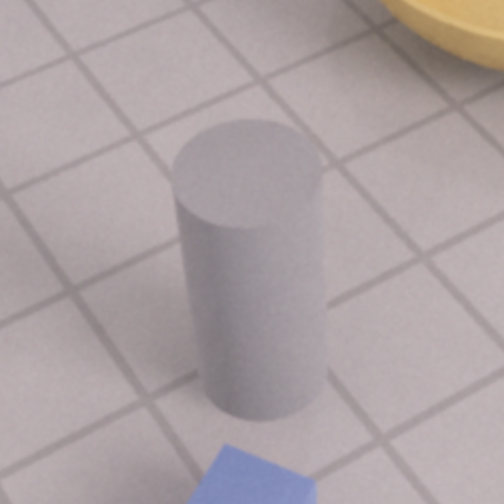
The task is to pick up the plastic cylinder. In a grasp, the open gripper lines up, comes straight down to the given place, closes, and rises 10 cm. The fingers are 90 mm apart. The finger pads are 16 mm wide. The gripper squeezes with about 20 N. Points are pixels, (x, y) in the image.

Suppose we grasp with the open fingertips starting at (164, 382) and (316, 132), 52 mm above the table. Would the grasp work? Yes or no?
Yes
